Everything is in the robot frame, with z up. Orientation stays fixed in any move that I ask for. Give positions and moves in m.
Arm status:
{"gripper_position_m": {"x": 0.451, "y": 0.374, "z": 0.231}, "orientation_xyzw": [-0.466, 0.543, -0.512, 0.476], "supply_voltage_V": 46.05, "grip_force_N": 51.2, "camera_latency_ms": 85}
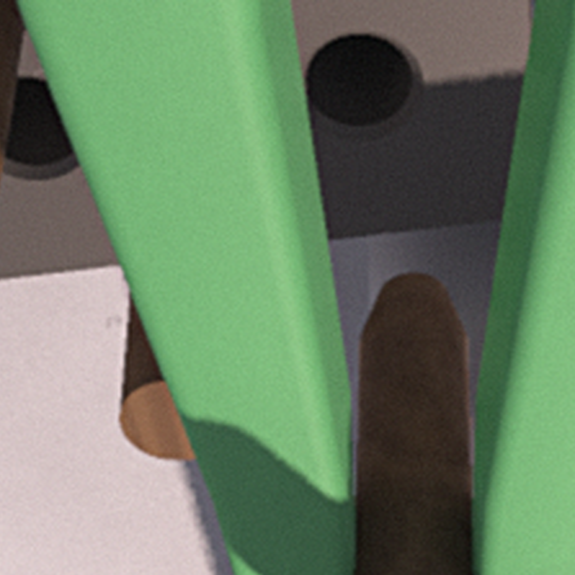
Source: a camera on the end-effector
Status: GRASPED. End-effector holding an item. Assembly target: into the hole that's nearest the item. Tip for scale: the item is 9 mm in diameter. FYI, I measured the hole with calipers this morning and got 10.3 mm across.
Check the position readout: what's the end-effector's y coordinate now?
0.374
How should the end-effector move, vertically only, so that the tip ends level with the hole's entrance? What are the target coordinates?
{"x": 0.451, "y": 0.374, "z": 0.200}
